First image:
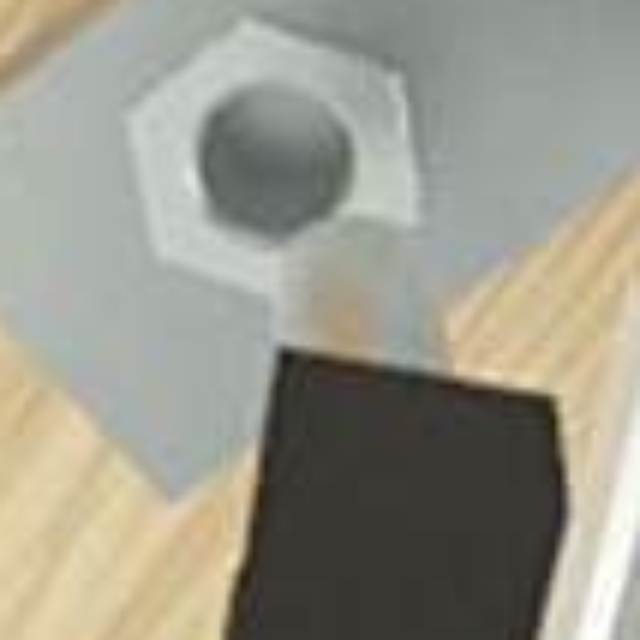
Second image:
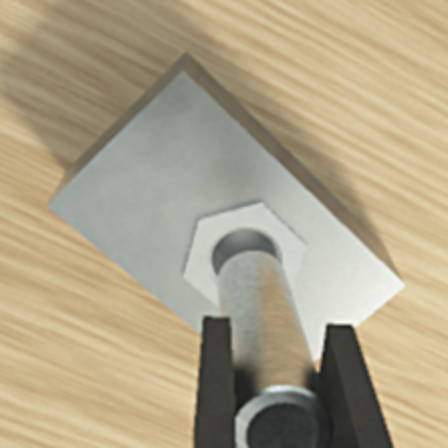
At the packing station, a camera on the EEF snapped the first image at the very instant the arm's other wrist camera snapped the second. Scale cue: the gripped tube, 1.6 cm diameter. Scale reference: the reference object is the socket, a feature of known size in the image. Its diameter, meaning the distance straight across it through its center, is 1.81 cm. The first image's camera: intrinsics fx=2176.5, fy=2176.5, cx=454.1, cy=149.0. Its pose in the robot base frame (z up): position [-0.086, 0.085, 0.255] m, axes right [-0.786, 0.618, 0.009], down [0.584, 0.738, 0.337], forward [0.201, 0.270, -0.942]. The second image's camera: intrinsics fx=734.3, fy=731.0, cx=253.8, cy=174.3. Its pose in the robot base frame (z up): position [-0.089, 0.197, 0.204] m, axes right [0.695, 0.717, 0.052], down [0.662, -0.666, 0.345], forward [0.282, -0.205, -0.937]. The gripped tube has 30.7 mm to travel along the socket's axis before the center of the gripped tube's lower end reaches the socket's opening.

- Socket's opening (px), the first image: (275, 166)
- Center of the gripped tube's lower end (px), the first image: (353, 288)
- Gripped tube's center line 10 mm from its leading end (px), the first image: (360, 333)
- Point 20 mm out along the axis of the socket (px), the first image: (262, 233)
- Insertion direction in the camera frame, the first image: [-0.01, -0.34, 0.94]
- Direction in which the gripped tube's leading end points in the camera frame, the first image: [-0.11, -0.37, 0.92]
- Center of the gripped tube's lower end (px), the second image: (252, 284)
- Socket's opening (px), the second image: (244, 261)
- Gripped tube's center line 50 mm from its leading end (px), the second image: (276, 405)
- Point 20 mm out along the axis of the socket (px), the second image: (247, 298)
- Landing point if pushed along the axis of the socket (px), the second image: (246, 228)
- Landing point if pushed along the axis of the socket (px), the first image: (363, 179)

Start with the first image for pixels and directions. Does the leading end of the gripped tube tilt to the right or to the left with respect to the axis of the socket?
Left

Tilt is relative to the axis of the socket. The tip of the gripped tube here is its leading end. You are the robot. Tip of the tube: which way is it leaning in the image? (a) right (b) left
b

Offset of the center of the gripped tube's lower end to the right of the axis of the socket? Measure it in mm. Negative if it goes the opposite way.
10

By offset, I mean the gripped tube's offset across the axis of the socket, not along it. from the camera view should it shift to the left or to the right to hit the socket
to the left

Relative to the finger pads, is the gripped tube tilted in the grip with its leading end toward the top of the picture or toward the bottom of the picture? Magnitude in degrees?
Up, 1°
